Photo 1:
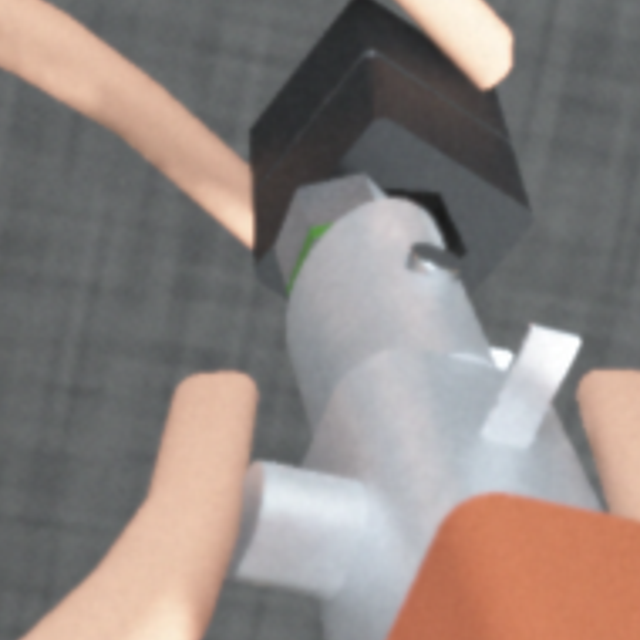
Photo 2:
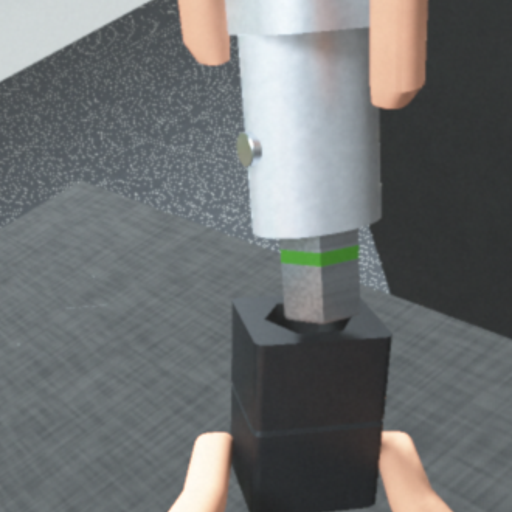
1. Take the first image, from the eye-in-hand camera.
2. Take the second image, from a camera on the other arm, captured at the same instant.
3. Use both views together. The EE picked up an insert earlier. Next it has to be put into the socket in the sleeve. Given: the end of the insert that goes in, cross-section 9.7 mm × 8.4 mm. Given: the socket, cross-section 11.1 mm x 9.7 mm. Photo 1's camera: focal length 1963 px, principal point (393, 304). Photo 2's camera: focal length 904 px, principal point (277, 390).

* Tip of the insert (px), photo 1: (339, 229)
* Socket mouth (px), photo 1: (393, 246)
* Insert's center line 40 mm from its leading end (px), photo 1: (462, 567)
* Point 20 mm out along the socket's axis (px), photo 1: (418, 397)
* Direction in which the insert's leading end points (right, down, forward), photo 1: [-0.19, -0.49, 0.85]
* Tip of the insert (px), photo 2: (322, 310)
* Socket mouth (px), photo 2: (309, 316)
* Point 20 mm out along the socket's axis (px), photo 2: (318, 147)
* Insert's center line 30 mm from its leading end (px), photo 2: (308, 25)
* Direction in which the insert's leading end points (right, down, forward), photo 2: [0.06, 0.91, 0.40]
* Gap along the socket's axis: 2.9 mm
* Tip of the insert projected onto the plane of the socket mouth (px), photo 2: (320, 333)
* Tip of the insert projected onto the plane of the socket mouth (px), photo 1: (337, 210)
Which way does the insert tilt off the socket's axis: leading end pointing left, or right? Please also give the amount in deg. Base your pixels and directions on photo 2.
Right, 6°
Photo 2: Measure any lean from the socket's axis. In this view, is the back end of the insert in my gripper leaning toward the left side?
Yes
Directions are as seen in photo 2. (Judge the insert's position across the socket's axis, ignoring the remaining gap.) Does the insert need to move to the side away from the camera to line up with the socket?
Yes
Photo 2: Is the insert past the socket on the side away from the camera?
No
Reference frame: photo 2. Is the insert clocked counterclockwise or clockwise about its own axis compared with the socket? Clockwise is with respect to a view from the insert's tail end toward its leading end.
Counterclockwise
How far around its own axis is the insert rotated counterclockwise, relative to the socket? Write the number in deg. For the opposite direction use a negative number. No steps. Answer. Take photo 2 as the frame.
16
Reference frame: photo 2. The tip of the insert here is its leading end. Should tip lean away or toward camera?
away
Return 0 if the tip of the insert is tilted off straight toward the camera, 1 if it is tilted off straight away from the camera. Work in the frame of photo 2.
0
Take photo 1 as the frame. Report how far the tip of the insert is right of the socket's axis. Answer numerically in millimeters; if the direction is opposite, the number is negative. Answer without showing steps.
-3.7
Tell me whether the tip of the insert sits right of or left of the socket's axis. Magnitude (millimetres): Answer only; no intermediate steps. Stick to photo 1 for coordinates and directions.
Left, 3.7 mm
